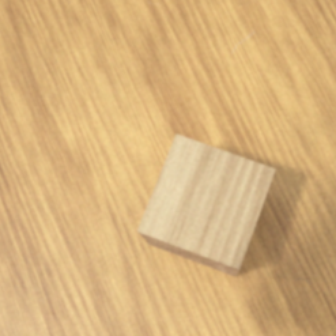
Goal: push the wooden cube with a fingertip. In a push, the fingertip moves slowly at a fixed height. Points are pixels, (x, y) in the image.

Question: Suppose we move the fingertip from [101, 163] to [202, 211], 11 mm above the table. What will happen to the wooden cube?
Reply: It slides along with almost no turn.
